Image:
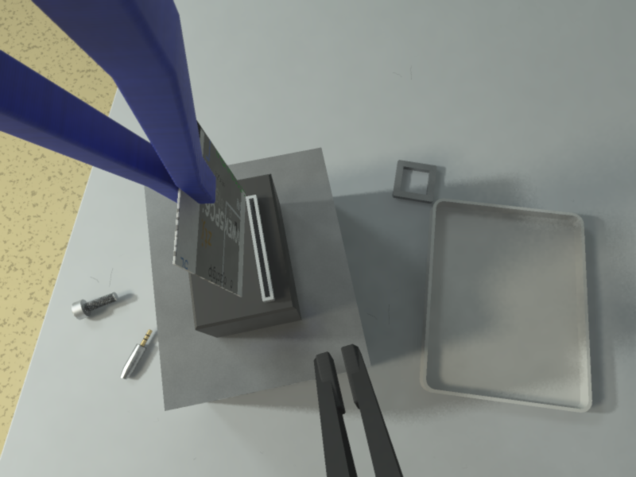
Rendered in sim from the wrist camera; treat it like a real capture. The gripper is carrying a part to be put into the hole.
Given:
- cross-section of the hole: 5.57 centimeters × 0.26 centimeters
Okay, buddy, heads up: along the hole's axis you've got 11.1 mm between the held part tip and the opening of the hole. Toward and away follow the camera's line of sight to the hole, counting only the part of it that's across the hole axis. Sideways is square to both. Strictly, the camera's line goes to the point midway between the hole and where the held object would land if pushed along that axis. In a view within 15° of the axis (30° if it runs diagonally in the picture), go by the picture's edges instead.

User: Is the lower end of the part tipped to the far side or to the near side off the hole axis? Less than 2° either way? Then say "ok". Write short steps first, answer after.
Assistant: If it were straight, the part would be seen about 20° from end-on
It's seen about 19° from end-on
Its top leans 20 - 19 = 1° to the near side, so its lower end points to the far side
So: ok
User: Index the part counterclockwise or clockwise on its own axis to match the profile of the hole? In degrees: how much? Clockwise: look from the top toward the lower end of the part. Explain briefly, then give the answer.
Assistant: Across its lower end, its midline runs from [241, 294] to [244, 195]
Matched to the hole, that would run from [251, 292] to [235, 196]
So it's rolled about 11° clockwise
So: 11° counterclockwise
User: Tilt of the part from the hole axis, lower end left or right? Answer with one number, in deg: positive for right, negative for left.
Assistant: 4
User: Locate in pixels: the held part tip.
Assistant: [243, 243]
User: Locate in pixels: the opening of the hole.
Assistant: [259, 246]
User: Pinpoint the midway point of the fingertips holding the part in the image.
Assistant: [196, 190]
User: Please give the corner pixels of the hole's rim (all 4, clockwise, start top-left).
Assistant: [248, 198], [253, 197], [270, 296], [265, 297]
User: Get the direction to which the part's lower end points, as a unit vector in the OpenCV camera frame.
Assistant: [0.06, 0.25, 0.97]
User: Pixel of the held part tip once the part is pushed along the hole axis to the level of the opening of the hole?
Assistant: [247, 249]
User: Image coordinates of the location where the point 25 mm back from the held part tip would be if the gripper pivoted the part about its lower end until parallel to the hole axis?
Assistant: [232, 227]
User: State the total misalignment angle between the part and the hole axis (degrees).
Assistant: 4
